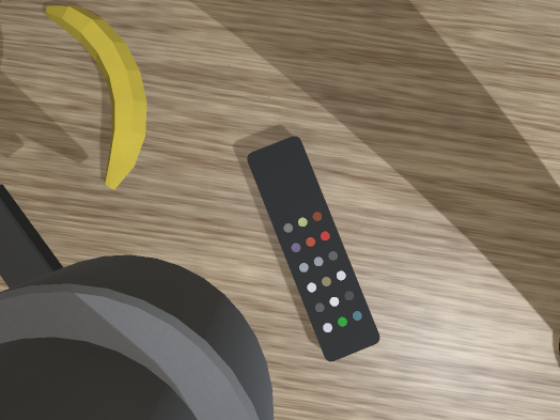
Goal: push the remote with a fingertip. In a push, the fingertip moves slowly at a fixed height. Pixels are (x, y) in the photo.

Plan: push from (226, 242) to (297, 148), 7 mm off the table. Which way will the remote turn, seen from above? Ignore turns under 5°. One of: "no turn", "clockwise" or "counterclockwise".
clockwise
